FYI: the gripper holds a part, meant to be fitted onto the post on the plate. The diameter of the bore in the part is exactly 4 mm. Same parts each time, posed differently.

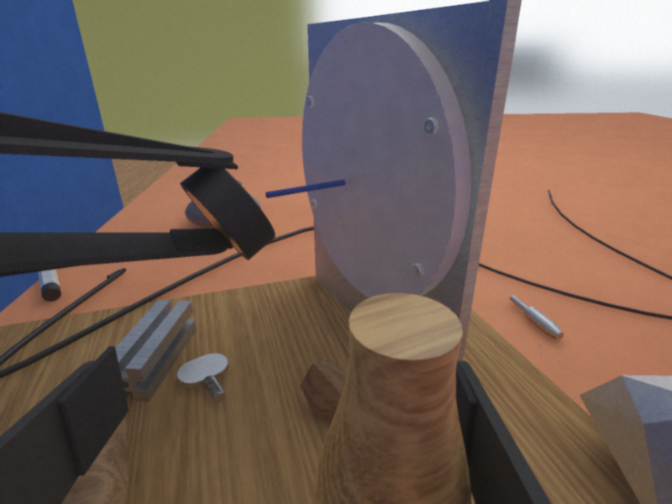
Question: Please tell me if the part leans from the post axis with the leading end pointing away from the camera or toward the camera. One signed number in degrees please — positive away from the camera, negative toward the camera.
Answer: -5.0
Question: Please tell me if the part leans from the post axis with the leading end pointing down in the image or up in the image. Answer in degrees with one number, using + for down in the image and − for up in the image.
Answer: -28.9
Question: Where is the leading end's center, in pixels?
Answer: (243, 199)
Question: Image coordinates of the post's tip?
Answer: (266, 195)
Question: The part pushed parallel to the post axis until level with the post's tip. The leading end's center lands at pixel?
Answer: (265, 196)

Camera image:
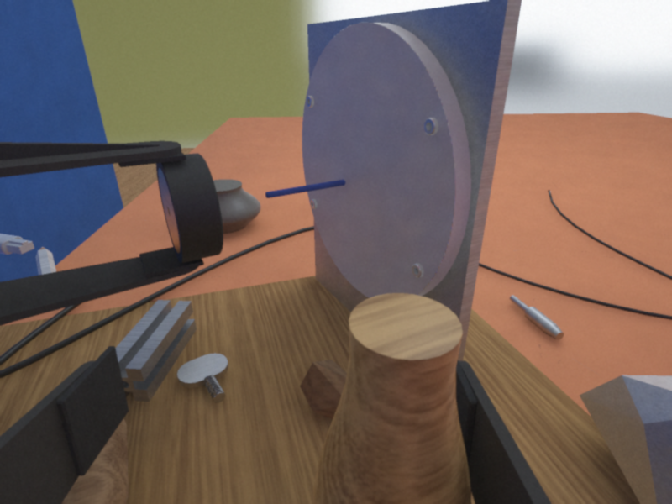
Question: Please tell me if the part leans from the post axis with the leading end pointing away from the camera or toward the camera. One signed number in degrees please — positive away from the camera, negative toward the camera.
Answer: 0.1
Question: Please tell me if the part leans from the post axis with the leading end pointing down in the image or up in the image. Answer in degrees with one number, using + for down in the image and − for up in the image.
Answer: 0.3
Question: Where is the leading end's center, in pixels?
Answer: (208, 204)
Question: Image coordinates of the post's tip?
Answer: (266, 195)
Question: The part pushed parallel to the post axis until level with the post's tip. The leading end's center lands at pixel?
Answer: (266, 195)

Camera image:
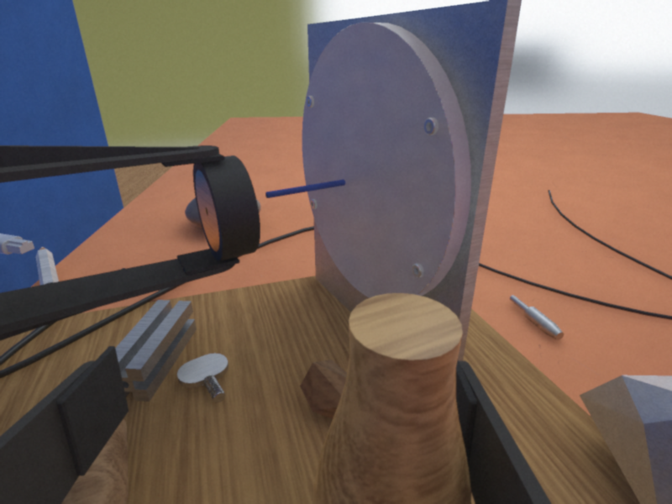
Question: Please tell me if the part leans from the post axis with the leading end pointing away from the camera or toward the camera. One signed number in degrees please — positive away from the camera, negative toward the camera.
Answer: 0.1
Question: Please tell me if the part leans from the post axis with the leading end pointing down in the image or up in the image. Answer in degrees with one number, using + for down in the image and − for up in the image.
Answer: -0.3
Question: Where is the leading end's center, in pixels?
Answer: (243, 205)
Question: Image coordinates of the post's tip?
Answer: (266, 195)
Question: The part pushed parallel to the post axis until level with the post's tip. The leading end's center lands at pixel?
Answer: (266, 200)

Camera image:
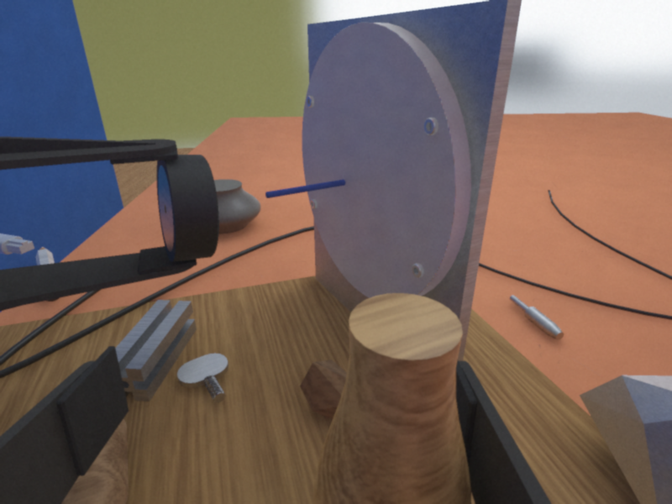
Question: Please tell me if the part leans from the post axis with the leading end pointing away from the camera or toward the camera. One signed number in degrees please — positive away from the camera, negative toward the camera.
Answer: 2.3
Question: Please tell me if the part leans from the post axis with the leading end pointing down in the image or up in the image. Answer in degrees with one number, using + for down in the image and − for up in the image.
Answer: 6.4
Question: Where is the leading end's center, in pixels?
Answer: (205, 206)
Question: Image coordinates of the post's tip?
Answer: (266, 195)
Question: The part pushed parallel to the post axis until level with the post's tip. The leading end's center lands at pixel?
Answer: (265, 196)

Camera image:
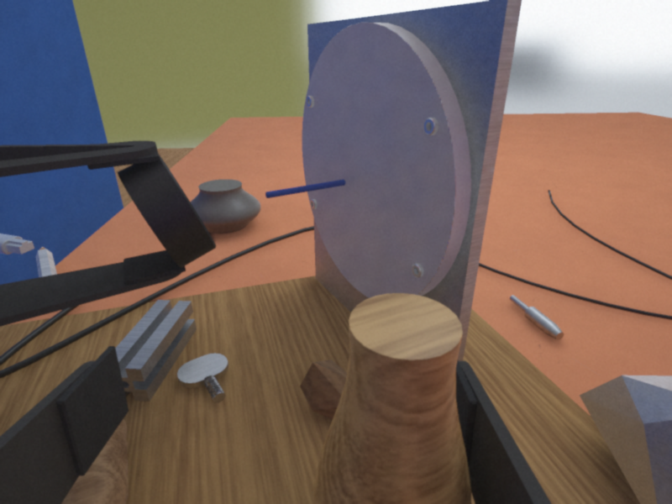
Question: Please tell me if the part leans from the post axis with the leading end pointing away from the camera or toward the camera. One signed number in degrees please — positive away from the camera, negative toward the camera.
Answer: -6.7
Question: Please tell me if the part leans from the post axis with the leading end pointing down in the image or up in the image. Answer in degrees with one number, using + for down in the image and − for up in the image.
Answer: -19.4
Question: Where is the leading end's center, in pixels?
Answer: (188, 201)
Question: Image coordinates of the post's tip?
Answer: (266, 195)
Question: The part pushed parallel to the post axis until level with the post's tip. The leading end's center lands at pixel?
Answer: (268, 188)

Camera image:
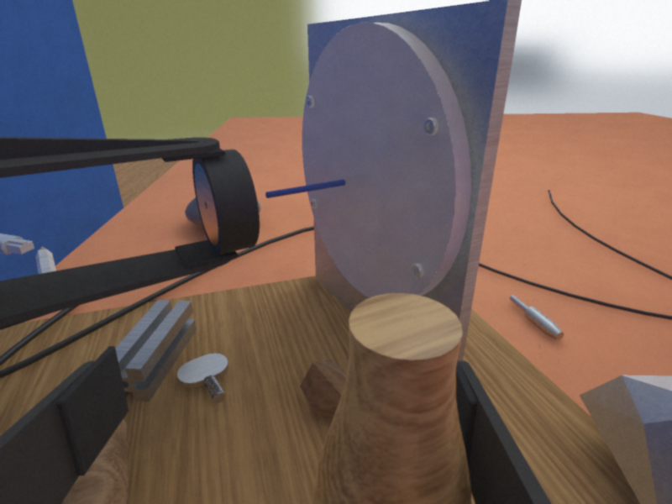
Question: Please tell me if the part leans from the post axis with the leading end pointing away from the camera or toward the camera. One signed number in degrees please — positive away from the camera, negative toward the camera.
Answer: 0.0
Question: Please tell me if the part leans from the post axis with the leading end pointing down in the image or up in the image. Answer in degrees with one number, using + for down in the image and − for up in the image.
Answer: 0.0
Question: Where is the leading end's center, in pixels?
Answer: (243, 199)
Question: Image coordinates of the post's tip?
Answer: (266, 195)
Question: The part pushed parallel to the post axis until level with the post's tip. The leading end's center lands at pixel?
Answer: (266, 195)

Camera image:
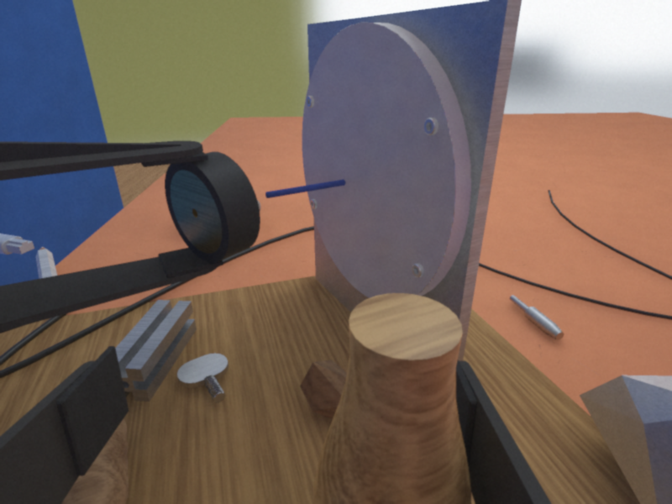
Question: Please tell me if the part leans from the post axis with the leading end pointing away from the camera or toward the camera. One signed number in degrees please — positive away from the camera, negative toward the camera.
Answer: 19.2
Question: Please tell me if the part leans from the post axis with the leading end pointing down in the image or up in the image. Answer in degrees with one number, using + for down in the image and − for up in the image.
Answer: -7.7
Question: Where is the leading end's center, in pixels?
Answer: (227, 202)
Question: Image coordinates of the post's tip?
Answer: (266, 195)
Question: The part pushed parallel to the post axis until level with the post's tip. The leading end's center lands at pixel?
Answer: (267, 195)
